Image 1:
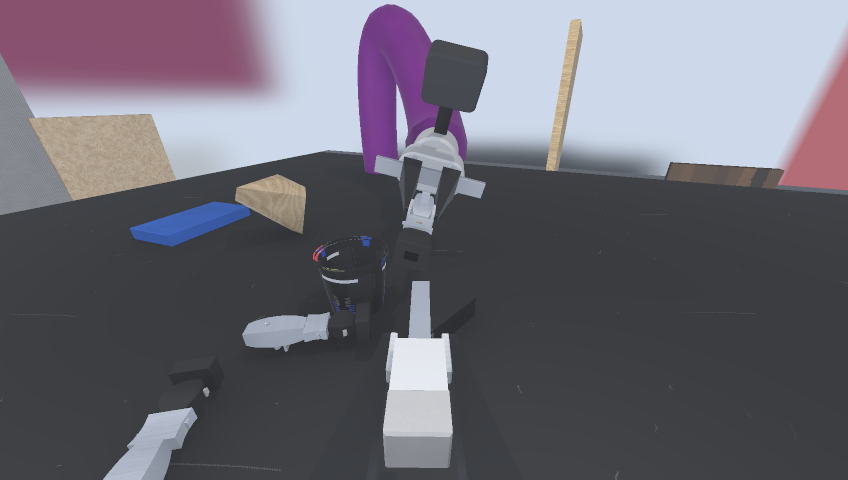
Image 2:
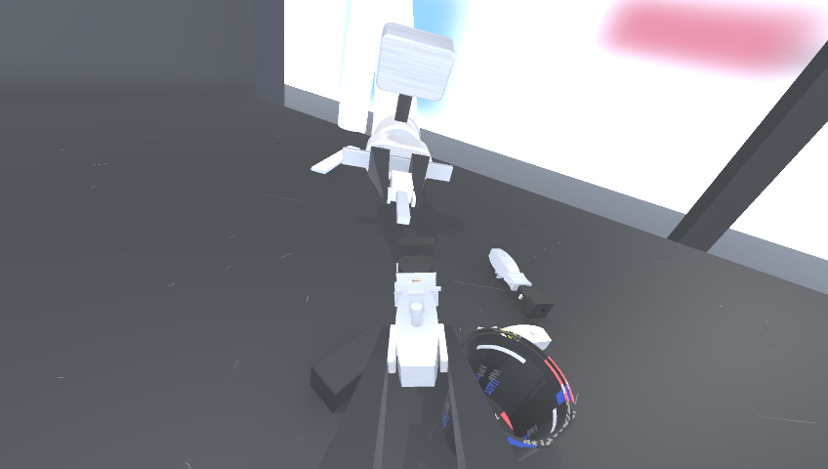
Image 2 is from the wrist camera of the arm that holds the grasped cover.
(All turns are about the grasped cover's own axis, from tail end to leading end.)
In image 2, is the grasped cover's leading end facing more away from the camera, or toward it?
Away
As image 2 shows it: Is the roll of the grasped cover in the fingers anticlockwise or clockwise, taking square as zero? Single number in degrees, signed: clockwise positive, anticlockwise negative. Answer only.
0
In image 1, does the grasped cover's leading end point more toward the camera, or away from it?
Toward
